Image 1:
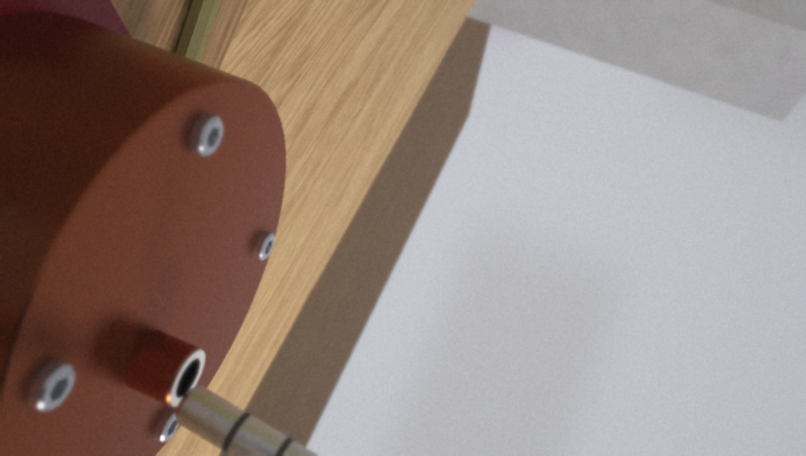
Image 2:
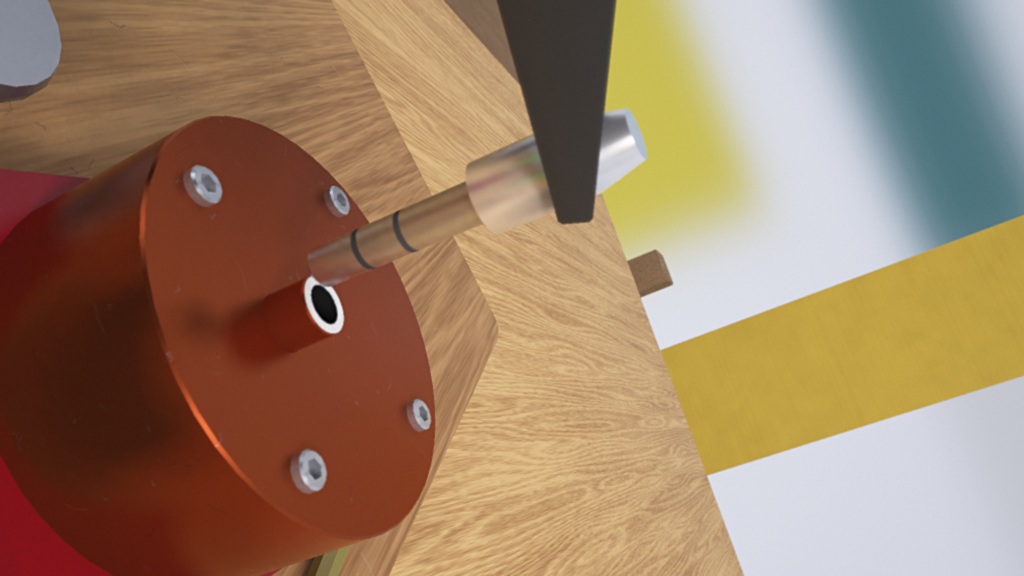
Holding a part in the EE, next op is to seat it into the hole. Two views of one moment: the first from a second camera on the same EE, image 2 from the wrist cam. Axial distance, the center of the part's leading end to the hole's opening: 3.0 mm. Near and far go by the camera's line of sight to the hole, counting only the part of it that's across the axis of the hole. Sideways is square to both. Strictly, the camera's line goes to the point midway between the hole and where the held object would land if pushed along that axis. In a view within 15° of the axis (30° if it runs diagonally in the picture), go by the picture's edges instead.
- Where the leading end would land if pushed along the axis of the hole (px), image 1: [167, 393]
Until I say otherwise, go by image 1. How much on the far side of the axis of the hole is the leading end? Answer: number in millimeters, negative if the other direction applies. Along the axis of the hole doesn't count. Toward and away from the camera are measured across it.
-5
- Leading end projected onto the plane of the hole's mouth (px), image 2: [301, 276]
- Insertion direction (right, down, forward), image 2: [-0.88, 0.37, 0.28]
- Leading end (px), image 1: [184, 401]
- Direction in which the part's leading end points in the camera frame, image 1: [-0.87, -0.47, 0.13]
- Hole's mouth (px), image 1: [188, 377]
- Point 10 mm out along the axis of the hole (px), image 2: [377, 280]
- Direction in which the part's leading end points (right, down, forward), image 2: [-0.87, 0.32, 0.39]
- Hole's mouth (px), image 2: [324, 304]
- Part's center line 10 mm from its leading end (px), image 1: [240, 434]
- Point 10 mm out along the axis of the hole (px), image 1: [243, 402]
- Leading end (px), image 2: [317, 269]
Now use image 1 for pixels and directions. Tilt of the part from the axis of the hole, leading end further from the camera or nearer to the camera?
Nearer
